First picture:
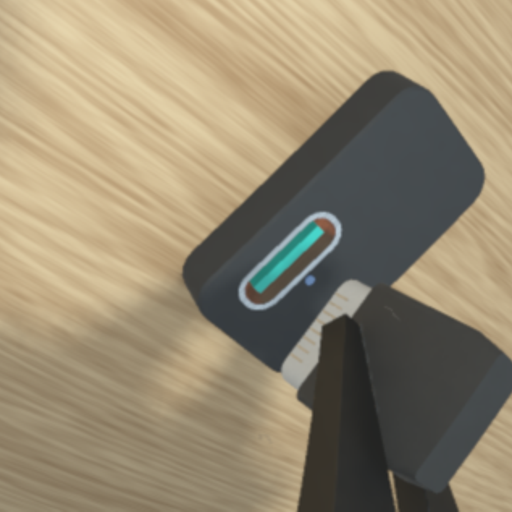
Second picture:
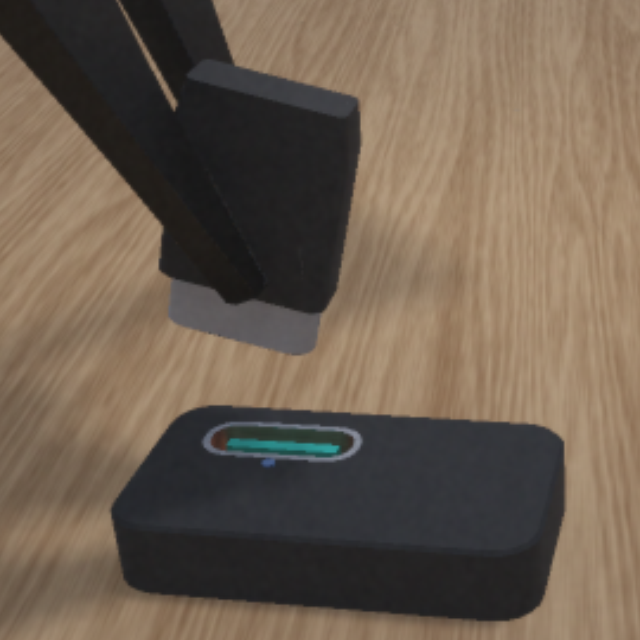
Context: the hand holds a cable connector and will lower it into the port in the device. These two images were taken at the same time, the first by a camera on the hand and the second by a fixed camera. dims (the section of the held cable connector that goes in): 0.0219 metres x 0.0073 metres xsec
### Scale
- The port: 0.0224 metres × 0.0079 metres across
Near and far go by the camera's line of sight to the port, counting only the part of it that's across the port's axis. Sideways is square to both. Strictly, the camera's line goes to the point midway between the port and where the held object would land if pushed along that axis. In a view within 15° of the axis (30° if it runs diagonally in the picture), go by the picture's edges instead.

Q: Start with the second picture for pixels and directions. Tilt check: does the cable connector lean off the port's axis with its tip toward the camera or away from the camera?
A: away
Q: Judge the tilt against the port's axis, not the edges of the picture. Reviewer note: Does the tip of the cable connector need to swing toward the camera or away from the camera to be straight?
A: The tip needs to swing 5° toward the camera.
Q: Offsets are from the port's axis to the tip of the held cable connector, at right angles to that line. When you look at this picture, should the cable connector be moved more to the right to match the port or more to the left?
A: right
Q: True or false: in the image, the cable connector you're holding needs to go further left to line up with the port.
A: False
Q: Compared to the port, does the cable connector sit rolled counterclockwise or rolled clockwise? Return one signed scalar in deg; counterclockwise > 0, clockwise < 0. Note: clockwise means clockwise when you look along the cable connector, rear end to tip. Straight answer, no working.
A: 1
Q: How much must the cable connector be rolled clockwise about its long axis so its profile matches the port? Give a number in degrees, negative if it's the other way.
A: 1
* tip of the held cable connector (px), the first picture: (323, 332)
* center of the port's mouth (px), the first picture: (290, 261)
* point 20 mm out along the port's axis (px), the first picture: (335, 317)
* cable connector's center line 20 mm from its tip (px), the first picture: (396, 378)
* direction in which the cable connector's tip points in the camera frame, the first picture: [-0.43, -0.16, 0.89]
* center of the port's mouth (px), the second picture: (282, 441)
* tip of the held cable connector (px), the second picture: (242, 330)
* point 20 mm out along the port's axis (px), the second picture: (267, 323)
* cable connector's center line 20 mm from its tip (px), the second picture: (258, 205)
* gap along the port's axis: 19.4 mm
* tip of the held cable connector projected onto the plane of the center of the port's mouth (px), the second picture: (257, 444)
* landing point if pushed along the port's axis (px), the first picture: (281, 277)
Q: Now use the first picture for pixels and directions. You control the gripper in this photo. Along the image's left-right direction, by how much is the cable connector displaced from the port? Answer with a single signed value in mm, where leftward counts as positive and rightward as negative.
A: +3.3 mm
